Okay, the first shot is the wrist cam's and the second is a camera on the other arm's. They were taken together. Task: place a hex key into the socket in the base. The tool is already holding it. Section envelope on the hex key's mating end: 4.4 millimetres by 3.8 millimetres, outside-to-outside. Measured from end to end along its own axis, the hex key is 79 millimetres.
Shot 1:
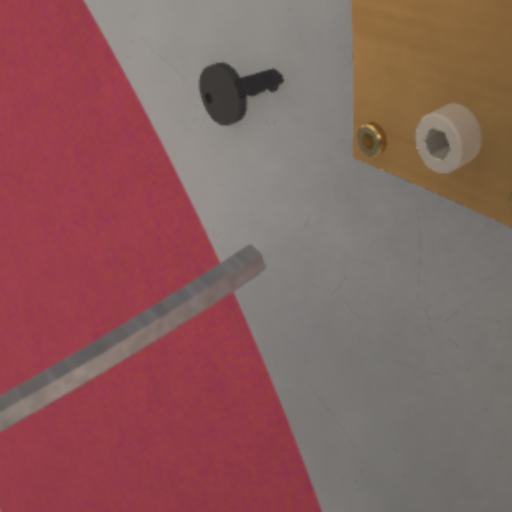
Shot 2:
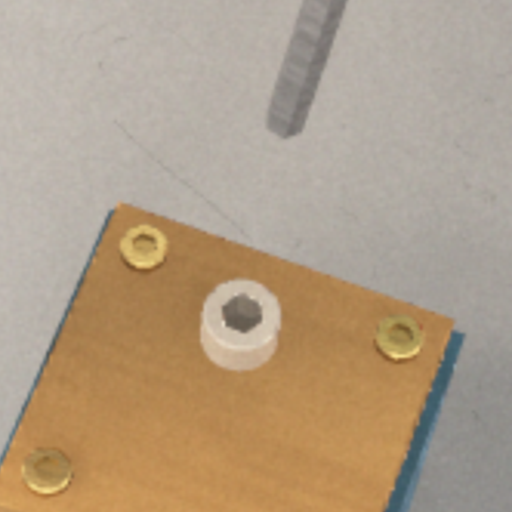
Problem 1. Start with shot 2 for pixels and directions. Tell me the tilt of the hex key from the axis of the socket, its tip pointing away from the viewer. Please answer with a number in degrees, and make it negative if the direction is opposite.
-12

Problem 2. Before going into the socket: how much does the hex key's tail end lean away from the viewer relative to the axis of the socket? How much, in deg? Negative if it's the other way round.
12
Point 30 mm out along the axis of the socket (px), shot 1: [309, 209]
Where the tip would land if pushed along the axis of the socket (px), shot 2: [259, 288]
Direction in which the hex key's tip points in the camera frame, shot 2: [-0.15, 0.55, 0.82]

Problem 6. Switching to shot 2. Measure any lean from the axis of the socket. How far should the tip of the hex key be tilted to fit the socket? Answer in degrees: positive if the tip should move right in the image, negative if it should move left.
+7°

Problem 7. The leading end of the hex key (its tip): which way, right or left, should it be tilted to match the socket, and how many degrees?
Right, 7°
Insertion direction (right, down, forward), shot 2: [-0.01, 0.40, 0.92]
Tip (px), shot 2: [283, 124]

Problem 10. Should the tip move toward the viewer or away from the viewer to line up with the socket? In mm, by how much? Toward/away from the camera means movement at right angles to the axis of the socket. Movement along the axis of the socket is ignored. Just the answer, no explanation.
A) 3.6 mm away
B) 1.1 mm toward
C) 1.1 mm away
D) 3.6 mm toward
D

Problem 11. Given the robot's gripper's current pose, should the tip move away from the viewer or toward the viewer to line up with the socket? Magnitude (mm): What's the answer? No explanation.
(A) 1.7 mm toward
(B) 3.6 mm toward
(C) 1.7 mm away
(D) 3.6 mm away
B
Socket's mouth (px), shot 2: [242, 313]
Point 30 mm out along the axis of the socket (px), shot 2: [258, 193]
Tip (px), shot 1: [256, 257]
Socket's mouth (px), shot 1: [437, 144]
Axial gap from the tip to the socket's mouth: 39.1 mm
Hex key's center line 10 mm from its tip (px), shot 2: [304, 62]

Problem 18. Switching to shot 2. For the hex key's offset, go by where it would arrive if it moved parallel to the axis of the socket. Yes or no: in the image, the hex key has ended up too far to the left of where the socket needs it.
No
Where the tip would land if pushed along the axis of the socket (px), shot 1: [431, 166]

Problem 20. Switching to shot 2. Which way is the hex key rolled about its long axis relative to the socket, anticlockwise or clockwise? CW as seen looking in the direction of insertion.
Clockwise

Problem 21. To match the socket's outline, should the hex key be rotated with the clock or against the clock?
against
